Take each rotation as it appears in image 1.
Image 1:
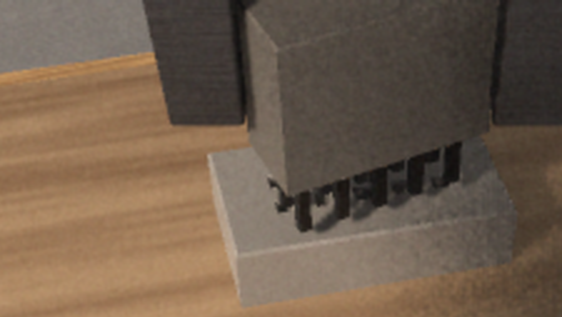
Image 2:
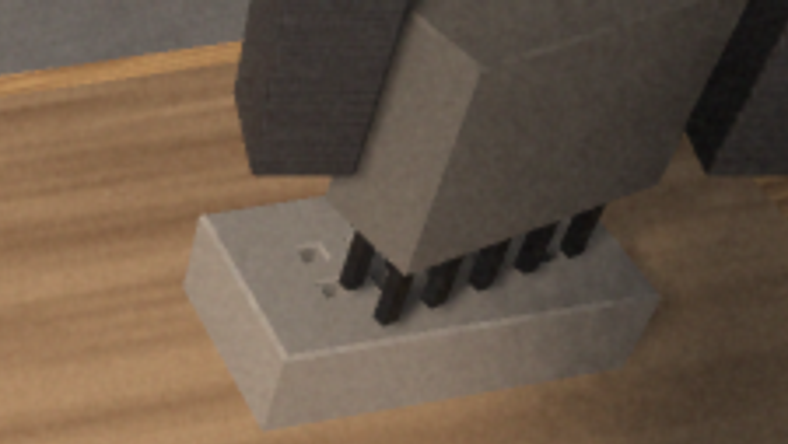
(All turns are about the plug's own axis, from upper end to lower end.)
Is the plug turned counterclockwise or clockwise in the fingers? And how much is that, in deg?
27° counterclockwise
